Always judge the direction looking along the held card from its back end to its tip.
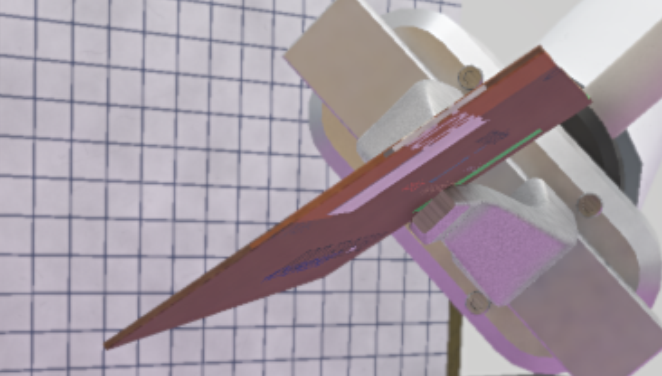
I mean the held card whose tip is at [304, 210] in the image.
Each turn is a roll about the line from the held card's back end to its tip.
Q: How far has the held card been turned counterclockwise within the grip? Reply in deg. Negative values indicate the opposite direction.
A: 10
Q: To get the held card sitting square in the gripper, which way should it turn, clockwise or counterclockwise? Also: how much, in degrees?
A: 10° clockwise
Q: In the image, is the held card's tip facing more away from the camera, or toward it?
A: toward
